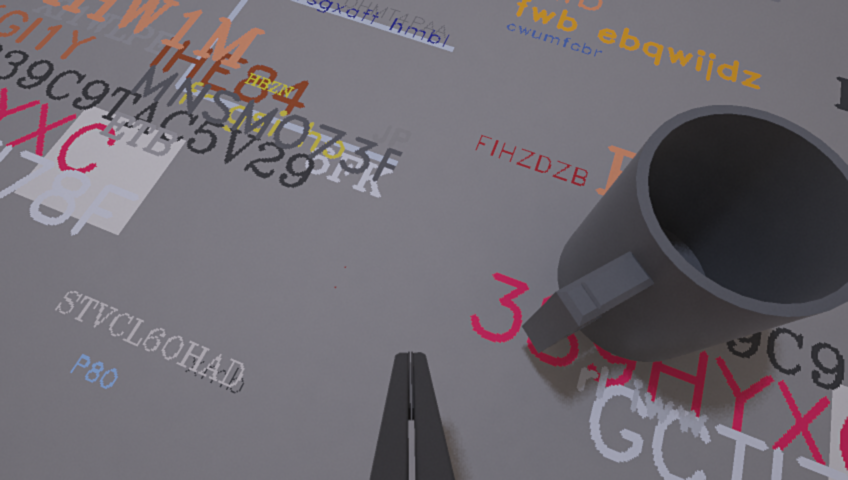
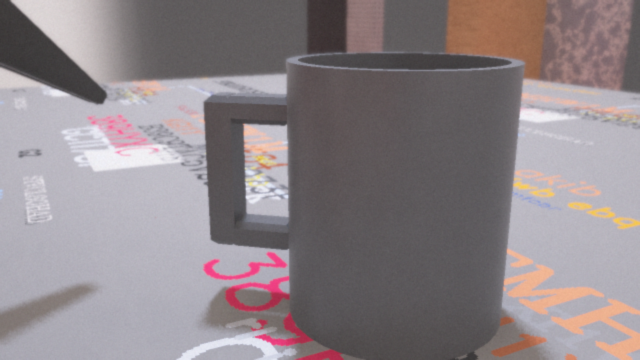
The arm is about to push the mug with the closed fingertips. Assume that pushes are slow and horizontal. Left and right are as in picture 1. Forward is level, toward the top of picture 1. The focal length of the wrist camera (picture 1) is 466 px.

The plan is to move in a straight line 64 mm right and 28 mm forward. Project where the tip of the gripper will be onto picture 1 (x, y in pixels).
(616, 268)

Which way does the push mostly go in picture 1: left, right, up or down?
right

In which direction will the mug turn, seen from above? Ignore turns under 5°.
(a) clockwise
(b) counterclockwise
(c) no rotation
c

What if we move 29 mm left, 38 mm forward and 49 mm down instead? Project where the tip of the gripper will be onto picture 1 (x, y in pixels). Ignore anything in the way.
(341, 282)

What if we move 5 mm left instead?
(391, 357)

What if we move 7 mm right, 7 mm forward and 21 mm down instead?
(430, 345)
